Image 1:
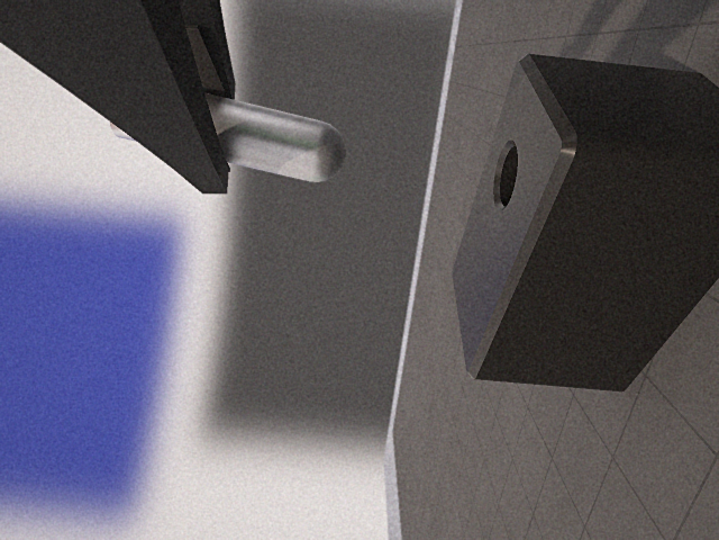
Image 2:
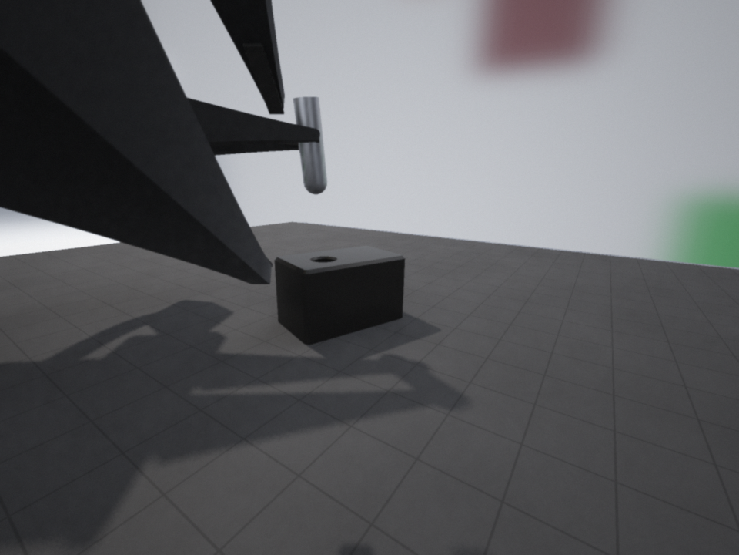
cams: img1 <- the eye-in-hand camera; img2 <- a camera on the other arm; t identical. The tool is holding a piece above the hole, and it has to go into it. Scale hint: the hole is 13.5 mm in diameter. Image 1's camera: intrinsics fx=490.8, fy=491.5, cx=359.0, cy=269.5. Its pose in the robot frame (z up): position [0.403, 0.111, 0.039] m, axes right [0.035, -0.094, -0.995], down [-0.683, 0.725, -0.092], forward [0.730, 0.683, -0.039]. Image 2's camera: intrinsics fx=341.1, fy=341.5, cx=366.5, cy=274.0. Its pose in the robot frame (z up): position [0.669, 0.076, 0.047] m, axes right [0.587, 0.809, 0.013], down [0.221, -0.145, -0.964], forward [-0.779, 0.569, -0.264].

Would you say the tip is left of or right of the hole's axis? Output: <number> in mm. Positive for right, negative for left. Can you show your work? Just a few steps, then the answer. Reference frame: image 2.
Tip at (316, 194), hole at (323, 259)
Gap along the axis ≈ 36.3 mm
Pushed straight in, it lands at (318, 258)
Its miss has a component of 5.4 px left
Scale that way ≈ 1.75 px/mm
Offset = 5.4 / 1.75 = 3.1 mm
Answer: -3.1
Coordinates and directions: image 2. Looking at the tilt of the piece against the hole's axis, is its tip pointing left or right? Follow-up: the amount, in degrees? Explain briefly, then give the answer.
Tip at (316, 194)
30 mm back along its center line: (310, 135)
If it were straight, that would be at (315, 135)
The difference has a component of 5.0 px left
At about 1.94 px/mm, that's 5.0 / 1.94 = 2.6 mm
Its back end leans asin(2.6 / 30) = 5° that way, so its tip points right
Answer: 5 degrees right
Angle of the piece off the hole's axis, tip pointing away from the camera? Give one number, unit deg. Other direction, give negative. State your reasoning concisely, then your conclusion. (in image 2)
If it were straight, the piece would be seen about 88° from end-on
It's seen about 82° from end-on
Its back end leans 88 - 82 = 6° closer to the camera, so its tip points farther from the camera
Answer: 6
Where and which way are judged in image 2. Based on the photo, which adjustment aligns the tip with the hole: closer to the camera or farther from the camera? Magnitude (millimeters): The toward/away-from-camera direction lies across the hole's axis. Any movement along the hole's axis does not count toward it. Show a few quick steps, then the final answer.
Image 2: tip at (316, 194), hole at (323, 259)
Image 1: tip at (344, 158), hole at (504, 176)
Let g be the gap along the axis, d the offset away from image 2's camera, and s the offset to the right in image 2
s ≈ -3.1 mm
In image 2 it looks 35.7 mm out along the axis: 0.98 g + 0.22 d = 35.7
In image 1 it looks -0.3 mm across the axis (down is positive): 0.86 d + 0.52 s = -0.3
Solving: g = 36.1 mm, d = 1.5 mm
Answer: 1.5 mm closer
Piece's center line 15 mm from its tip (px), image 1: (276, 142)
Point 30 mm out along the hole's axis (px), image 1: (372, 162)
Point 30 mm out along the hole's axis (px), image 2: (322, 206)
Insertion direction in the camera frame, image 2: [-0.01, 0.96, 0.26]
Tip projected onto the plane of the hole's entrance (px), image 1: (509, 175)
